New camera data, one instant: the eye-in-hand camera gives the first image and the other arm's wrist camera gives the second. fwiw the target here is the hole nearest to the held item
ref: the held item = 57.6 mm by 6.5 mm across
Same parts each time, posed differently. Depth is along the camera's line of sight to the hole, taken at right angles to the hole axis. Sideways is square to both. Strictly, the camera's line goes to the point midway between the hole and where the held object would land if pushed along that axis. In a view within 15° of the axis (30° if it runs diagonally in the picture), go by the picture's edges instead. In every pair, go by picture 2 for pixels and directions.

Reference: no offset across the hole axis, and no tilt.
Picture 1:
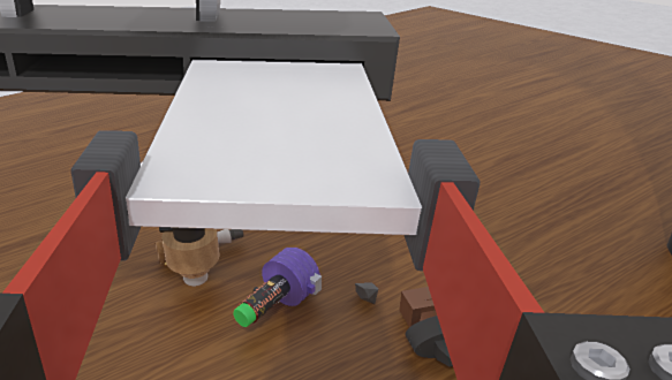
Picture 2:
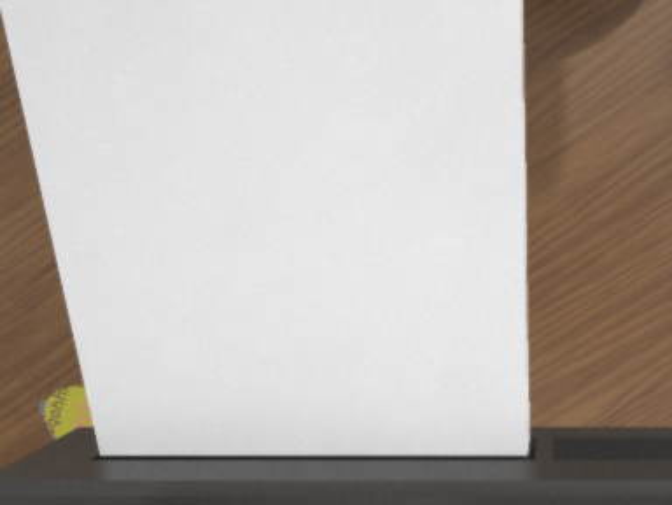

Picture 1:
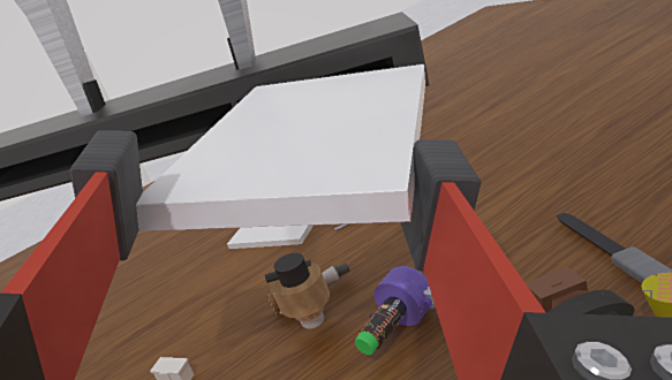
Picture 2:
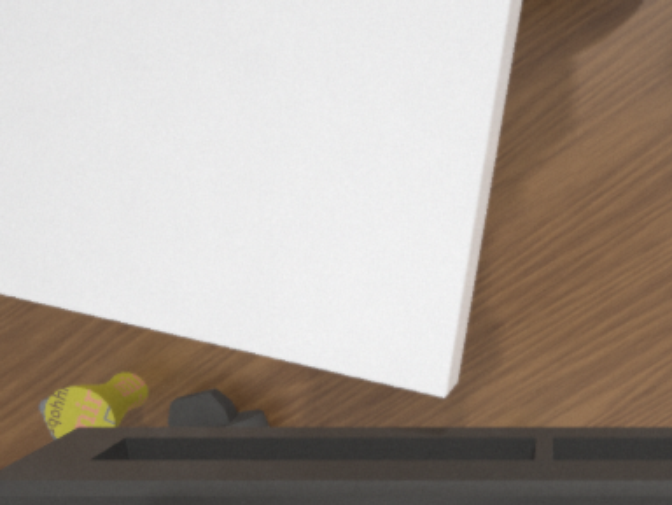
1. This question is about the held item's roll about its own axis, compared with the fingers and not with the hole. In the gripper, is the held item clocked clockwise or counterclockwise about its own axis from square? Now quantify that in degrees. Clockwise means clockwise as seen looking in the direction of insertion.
13° counterclockwise
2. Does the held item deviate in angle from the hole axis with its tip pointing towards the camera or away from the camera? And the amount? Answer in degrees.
6° away

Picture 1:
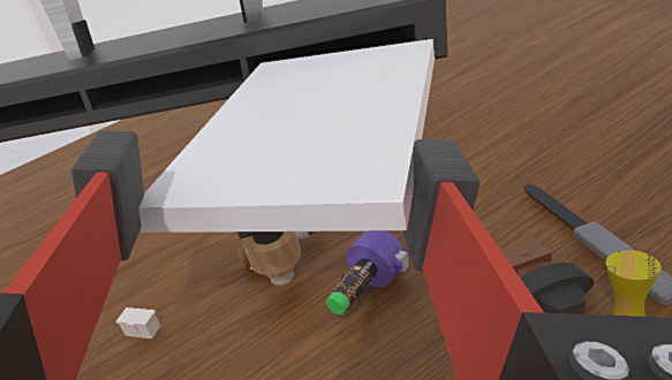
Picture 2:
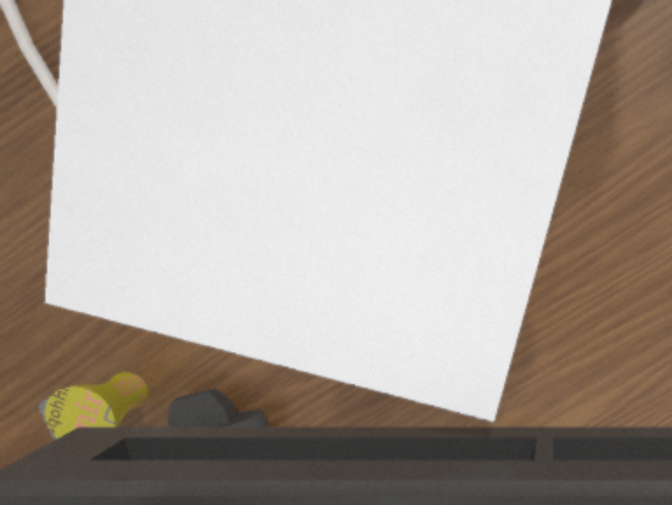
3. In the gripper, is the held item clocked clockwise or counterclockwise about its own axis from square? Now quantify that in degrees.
15° counterclockwise
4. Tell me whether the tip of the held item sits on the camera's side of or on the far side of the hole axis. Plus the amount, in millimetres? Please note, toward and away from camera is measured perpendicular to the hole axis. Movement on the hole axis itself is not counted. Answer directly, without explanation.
1.2 mm to the far side

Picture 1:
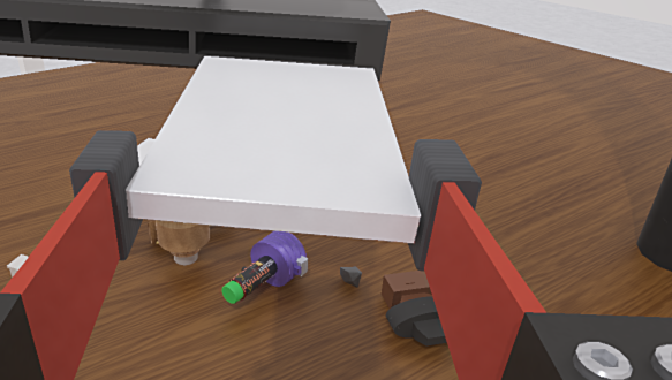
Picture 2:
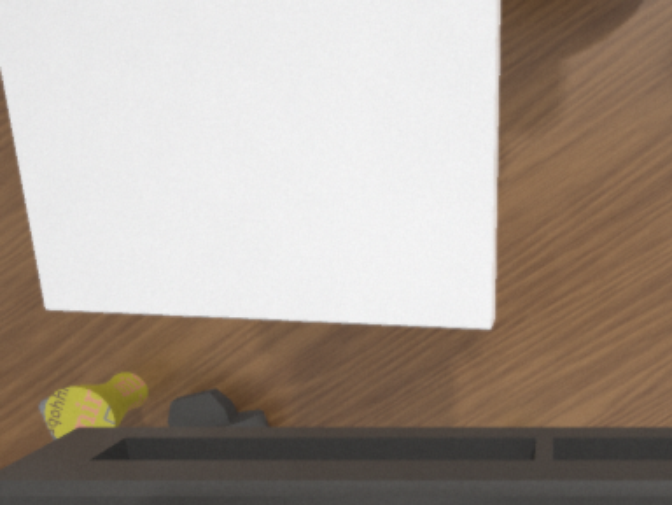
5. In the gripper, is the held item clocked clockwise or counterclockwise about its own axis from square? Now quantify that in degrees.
2° clockwise
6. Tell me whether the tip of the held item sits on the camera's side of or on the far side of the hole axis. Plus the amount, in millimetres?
4.2 mm to the far side
